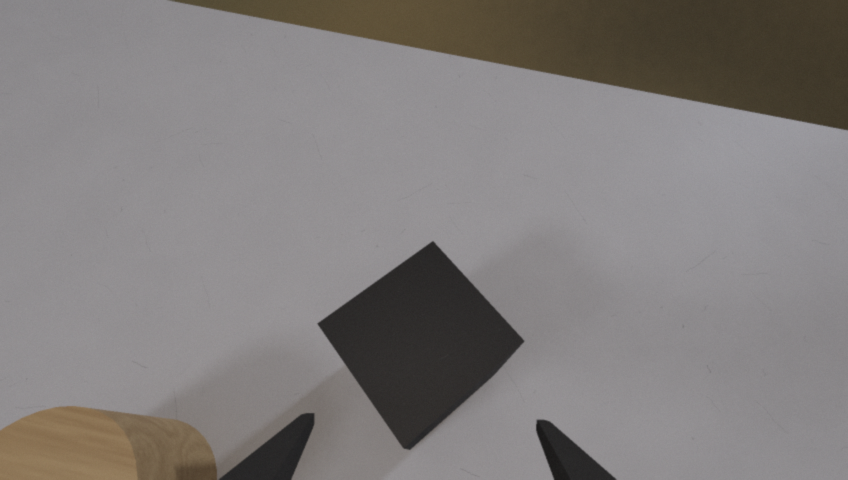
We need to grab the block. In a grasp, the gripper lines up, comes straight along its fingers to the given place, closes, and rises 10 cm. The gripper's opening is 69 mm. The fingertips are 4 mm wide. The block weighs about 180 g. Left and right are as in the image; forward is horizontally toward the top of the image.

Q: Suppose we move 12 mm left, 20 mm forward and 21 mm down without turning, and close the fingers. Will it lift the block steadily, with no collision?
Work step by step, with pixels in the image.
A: Open fingertips: [303, 365] and [484, 370]
Their height above the table: 58 mm
Way in: a finger hits the block at [487, 374].
Answer: No

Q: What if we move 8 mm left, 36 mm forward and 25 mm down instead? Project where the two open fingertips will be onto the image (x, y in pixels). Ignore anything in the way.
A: [319, 325] and [489, 329]
